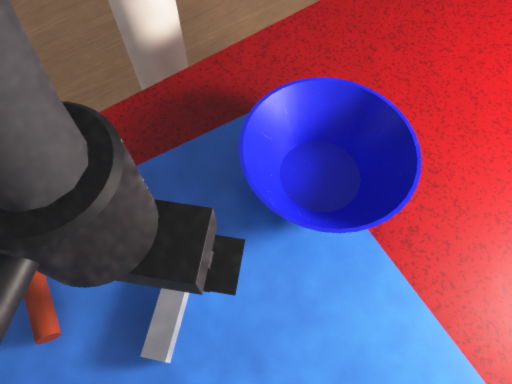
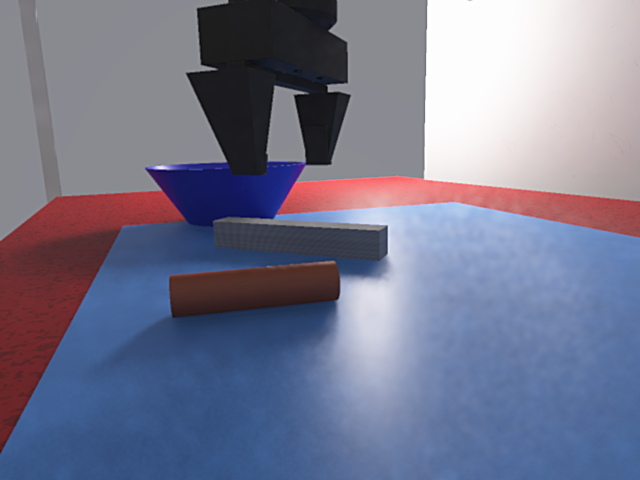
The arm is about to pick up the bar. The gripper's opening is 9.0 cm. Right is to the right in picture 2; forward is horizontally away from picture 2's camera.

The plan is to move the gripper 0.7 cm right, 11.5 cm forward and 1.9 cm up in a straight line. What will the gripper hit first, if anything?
Nothing
